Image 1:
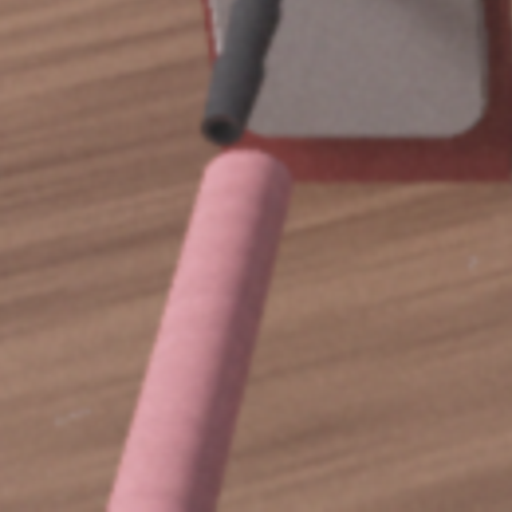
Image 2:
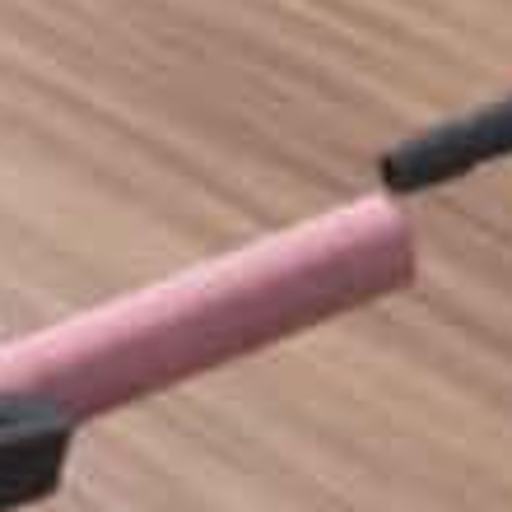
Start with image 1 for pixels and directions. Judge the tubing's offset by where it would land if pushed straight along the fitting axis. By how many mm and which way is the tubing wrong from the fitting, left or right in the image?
3.7 mm right
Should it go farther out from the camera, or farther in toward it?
Farther in toward the camera, 4.1 mm.
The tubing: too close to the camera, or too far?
Too far
